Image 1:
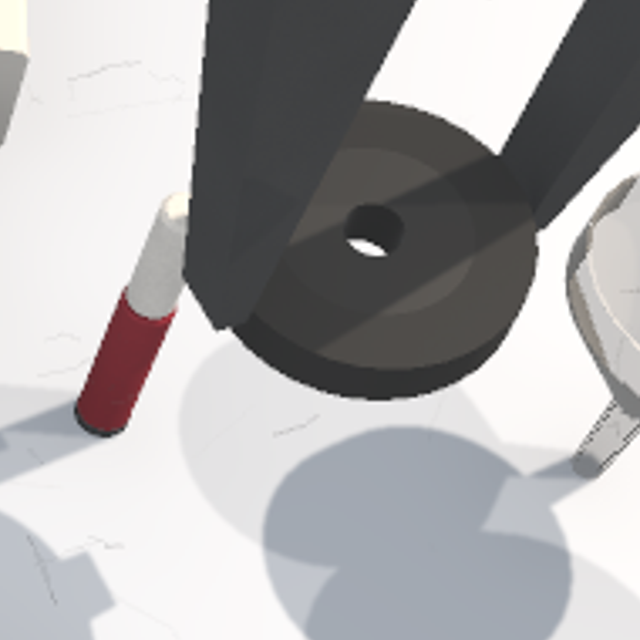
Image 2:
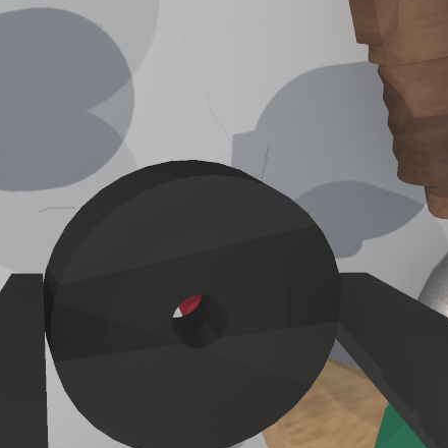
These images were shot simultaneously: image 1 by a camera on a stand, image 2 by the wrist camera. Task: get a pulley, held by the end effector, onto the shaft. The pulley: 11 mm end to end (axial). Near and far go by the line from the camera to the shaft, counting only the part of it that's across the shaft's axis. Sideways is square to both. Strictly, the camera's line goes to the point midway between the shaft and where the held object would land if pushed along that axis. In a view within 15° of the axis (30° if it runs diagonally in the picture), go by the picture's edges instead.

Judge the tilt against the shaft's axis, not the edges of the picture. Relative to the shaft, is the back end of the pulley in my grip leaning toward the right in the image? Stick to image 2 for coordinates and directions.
Yes
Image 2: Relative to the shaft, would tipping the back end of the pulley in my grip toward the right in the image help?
No
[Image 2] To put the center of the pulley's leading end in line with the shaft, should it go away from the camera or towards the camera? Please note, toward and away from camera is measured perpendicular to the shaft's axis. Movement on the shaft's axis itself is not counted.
away
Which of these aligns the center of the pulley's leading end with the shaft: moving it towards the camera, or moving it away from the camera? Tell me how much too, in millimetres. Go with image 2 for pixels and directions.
30.3 mm away
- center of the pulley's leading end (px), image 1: [360, 265]
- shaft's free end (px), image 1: [187, 210]
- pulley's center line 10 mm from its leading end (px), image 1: [372, 233]
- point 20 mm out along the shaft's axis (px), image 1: [217, 139]
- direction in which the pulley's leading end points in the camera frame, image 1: [0.04, 0.49, 0.87]
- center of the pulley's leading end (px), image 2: [177, 292]
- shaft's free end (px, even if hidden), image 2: [240, 382]
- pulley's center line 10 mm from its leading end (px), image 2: [197, 317]
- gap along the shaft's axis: 10.0 mm
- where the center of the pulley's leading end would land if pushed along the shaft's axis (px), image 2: [166, 270]
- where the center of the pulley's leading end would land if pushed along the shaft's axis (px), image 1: [341, 299]
